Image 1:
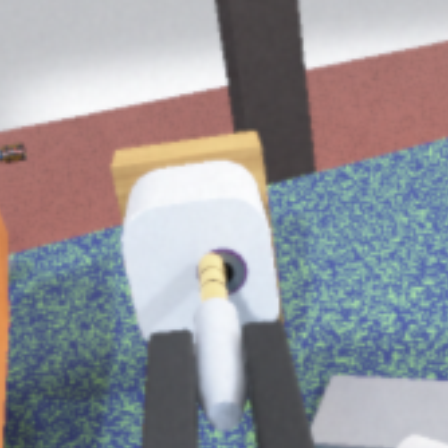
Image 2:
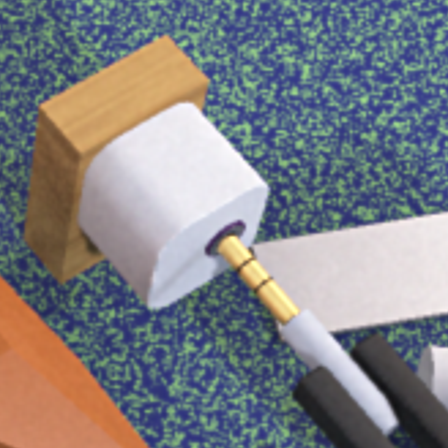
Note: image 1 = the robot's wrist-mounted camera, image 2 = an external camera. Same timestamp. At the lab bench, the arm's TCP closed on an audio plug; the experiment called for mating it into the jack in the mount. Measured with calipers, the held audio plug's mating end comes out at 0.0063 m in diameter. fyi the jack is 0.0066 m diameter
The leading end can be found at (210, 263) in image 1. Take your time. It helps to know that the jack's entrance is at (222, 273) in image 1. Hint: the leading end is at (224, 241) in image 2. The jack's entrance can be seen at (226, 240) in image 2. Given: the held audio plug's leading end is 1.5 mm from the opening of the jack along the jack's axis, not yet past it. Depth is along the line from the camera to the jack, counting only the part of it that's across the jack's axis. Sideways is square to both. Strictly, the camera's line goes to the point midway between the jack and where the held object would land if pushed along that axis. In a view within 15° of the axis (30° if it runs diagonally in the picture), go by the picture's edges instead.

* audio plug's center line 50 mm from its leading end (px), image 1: (220, 364)
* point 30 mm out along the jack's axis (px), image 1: (228, 324)
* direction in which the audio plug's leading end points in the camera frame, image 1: [-0.15, -0.42, 0.89]
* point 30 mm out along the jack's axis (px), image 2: (296, 319)
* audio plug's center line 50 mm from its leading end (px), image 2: (343, 378)
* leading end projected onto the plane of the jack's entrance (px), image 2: (221, 237)
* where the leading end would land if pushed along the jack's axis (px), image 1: (210, 260)
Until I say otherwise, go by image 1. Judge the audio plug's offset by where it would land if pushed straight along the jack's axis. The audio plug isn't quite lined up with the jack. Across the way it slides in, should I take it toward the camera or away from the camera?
away
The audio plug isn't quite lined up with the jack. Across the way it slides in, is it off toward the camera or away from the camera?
toward
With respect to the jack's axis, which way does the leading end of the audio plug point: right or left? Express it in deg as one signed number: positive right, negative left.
0
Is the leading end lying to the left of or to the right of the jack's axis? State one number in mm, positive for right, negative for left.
-3
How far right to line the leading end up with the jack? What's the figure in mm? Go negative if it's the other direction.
3
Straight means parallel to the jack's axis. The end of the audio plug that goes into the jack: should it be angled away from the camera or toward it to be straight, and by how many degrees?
Away from the camera, 2°
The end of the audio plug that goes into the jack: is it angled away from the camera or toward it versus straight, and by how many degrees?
Toward the camera, 2°
